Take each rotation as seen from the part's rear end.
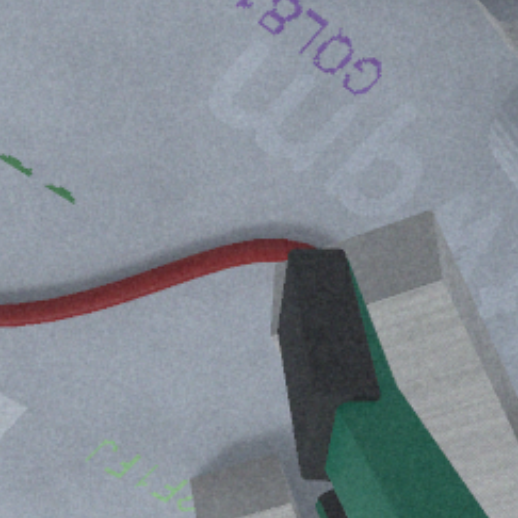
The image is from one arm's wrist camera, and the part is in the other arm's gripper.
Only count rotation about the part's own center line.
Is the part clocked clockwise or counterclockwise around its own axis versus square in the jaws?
Counterclockwise
